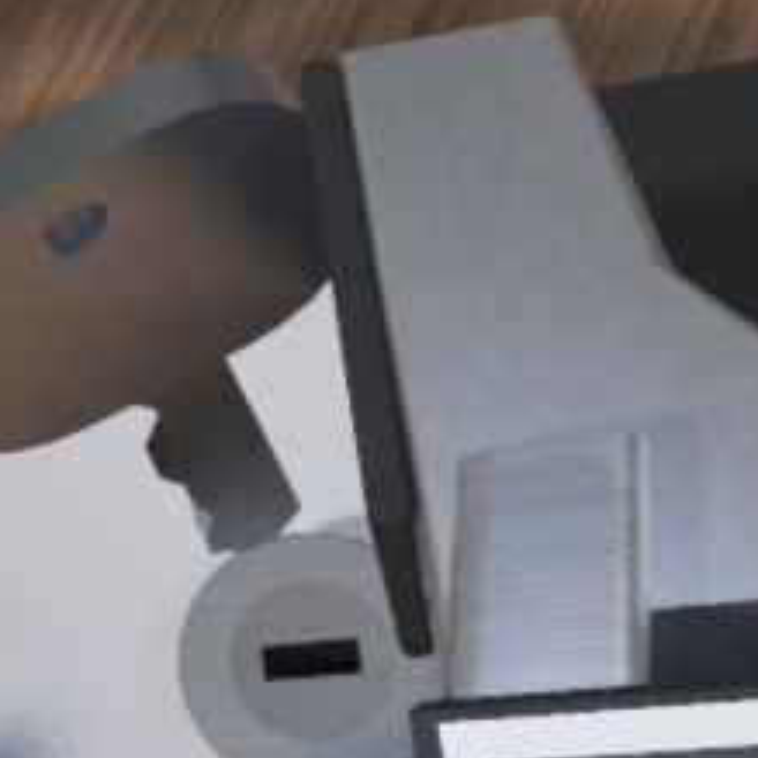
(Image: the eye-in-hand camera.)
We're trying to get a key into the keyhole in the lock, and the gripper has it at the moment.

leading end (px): (254, 530)
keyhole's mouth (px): (311, 659)
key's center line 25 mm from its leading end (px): (175, 395)
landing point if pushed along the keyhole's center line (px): (303, 629)
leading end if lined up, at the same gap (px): (263, 565)

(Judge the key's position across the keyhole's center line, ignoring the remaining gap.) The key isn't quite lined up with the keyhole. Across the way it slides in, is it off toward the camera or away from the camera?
away

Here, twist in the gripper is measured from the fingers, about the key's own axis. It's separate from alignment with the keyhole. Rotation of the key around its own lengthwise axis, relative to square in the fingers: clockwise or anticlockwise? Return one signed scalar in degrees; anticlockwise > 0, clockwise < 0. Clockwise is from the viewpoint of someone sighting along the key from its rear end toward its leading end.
+20.4

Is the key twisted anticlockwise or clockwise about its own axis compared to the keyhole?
anticlockwise

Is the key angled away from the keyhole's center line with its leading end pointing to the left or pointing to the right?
right

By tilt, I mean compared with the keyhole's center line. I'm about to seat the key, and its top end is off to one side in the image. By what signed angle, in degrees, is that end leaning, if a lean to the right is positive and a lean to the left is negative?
-1.6°

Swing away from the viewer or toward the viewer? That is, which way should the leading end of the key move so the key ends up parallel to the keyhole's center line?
away

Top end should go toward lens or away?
toward
